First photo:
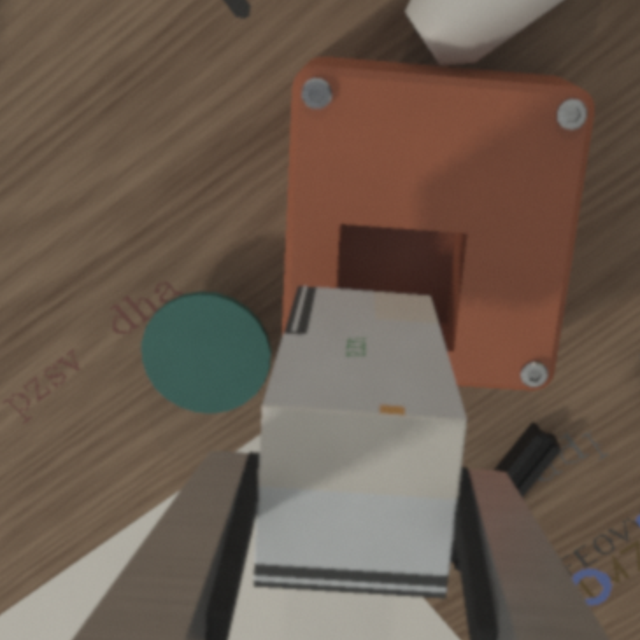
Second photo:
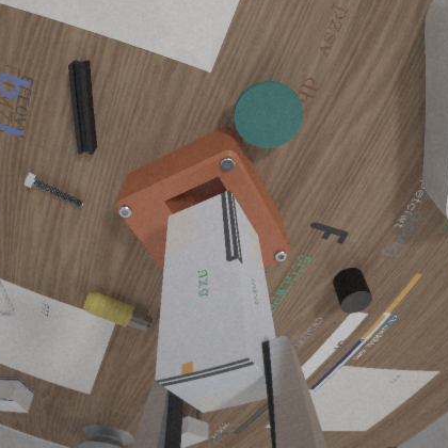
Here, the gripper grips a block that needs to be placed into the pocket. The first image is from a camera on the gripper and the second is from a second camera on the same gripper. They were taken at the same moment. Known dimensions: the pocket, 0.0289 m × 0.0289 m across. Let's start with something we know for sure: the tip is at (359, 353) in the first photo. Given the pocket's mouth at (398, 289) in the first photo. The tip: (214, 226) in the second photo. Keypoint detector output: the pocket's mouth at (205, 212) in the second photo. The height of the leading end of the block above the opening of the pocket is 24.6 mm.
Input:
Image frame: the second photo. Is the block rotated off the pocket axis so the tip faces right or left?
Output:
Left
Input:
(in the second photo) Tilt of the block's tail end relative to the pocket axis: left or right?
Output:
Right
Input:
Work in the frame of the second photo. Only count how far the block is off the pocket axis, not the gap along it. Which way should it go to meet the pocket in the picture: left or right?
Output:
Left
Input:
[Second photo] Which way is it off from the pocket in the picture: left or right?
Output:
Right
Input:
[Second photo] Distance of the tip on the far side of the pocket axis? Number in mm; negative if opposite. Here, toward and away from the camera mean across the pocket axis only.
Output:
-10.1
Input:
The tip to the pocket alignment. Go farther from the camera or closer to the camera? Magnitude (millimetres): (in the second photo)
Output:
Farther, 10.1 mm
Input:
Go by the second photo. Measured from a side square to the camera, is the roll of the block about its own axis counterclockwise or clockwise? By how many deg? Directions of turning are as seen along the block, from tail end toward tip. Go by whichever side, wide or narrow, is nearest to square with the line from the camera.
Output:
Counterclockwise, 24.8 degrees
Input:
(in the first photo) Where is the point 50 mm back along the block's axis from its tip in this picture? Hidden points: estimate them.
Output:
(358, 444)
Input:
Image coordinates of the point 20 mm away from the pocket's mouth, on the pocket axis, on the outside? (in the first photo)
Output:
(400, 317)
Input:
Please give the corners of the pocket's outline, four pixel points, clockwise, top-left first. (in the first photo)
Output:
(339, 223), (467, 233), (454, 351), (332, 343)
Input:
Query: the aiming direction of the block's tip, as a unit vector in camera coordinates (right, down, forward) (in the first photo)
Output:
[-0.03, -0.29, 0.96]
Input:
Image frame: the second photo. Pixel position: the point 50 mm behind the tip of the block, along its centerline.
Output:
(219, 327)
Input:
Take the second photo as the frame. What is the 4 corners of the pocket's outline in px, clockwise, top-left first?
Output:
(163, 201), (218, 176), (246, 221), (194, 243)
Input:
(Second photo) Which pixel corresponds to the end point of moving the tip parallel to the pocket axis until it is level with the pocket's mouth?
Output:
(214, 194)
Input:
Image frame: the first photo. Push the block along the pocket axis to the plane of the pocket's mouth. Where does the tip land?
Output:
(361, 315)
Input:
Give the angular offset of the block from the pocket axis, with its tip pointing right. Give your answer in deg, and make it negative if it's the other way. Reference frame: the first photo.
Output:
-0.8
